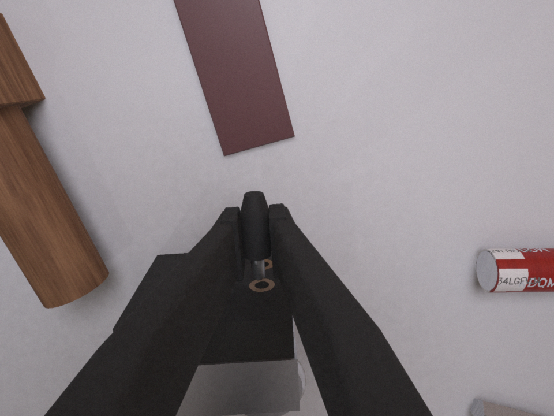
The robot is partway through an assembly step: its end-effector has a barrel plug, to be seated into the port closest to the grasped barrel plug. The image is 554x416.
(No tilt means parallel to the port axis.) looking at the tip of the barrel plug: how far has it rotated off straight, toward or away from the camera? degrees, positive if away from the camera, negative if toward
+3°
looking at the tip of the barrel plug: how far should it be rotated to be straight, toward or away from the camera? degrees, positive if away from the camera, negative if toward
-3°
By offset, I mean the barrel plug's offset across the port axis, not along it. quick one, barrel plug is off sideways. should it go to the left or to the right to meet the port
to the right
